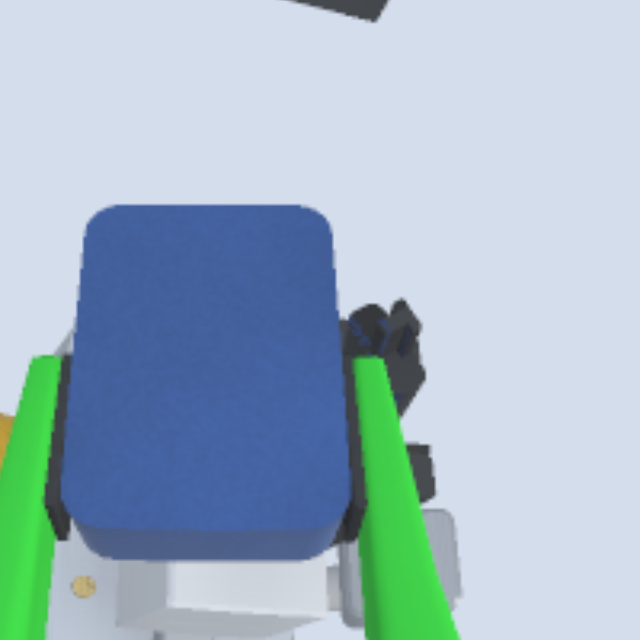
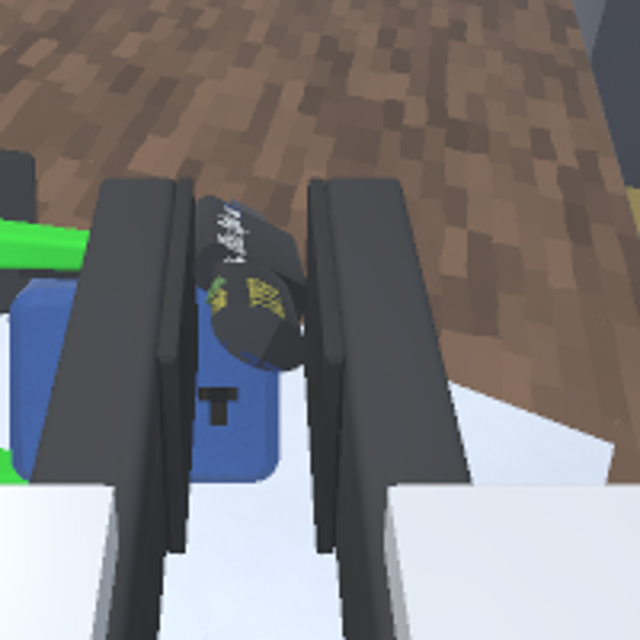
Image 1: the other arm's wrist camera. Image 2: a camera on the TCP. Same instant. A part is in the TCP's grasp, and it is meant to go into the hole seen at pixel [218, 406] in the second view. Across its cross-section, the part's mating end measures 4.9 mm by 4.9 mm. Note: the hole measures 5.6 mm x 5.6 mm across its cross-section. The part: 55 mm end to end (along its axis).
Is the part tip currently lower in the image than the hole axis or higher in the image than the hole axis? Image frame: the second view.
higher

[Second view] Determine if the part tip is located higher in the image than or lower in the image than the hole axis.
higher

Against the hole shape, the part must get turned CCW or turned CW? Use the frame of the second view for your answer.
CCW

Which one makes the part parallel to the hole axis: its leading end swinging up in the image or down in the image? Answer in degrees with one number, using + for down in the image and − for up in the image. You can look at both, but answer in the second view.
0.6

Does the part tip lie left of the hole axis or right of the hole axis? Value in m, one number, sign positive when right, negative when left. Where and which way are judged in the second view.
0.003
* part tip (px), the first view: (397, 318)
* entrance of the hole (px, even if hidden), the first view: (191, 334)
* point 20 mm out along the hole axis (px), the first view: (195, 396)
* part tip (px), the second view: (239, 221)
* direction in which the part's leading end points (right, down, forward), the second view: [-0.04, -0.06, 1.00]
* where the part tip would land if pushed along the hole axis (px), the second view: (239, 218)
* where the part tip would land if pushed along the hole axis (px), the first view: (400, 310)

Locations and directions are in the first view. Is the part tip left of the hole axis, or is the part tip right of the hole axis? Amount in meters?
right, 0.026 m
